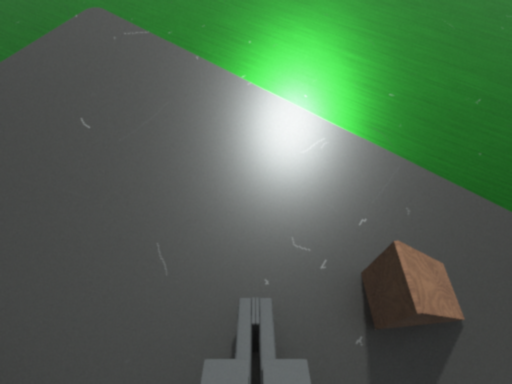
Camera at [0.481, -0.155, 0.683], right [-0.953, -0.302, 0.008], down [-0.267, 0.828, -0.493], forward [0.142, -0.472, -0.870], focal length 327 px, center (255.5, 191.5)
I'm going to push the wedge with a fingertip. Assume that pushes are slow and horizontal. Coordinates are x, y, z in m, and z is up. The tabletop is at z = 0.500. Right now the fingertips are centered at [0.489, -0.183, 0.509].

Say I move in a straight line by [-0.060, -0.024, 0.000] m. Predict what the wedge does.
It slides along with almost no turn.

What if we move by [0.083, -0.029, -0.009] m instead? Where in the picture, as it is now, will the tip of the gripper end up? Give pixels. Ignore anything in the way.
[139, 222]

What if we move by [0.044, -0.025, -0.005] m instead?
[195, 244]

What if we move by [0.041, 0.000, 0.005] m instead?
[179, 284]

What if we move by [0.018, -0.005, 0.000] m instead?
[225, 290]

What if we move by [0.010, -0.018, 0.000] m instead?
[248, 272]
